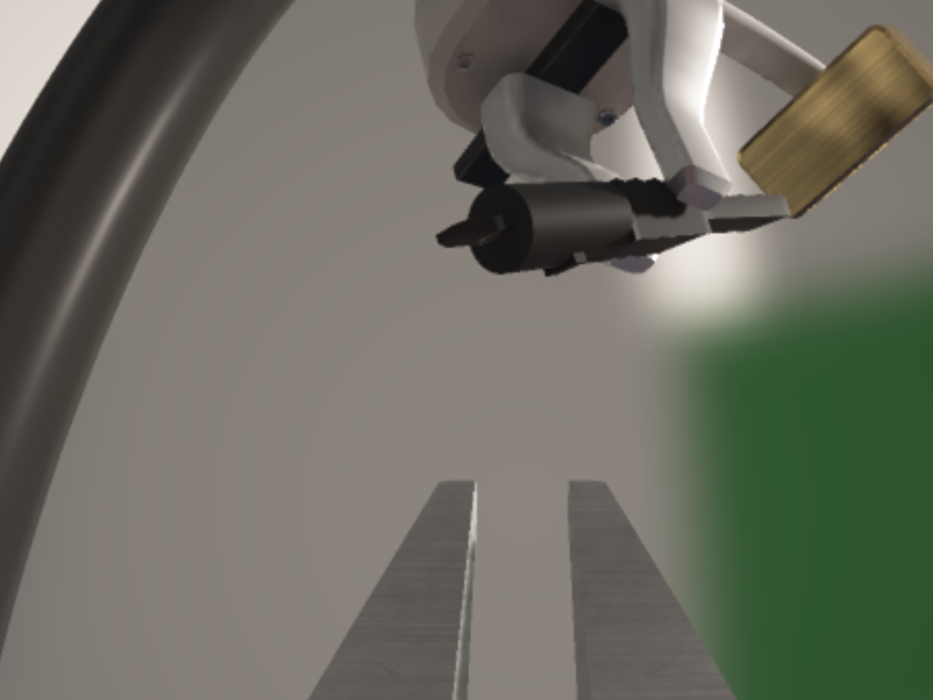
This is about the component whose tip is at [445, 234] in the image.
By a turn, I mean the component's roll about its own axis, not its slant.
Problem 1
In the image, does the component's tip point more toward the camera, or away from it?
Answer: toward
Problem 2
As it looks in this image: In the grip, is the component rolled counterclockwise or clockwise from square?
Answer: clockwise
